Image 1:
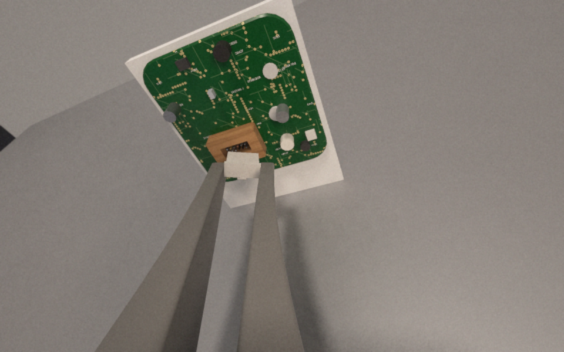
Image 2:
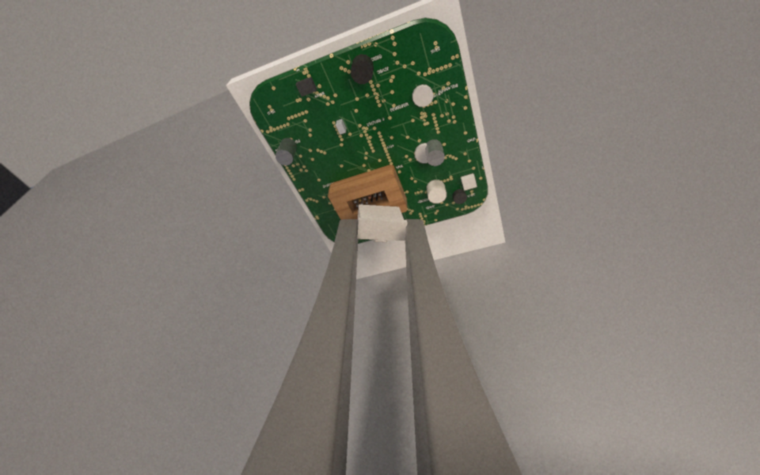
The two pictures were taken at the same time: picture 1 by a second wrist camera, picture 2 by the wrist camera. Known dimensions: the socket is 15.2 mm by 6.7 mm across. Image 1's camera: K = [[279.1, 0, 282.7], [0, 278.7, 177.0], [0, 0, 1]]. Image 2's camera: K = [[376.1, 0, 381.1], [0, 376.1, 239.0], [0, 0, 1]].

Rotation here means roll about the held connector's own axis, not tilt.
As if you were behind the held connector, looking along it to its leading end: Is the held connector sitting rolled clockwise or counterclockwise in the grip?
clockwise

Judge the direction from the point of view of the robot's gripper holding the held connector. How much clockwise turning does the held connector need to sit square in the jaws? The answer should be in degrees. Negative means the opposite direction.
-6
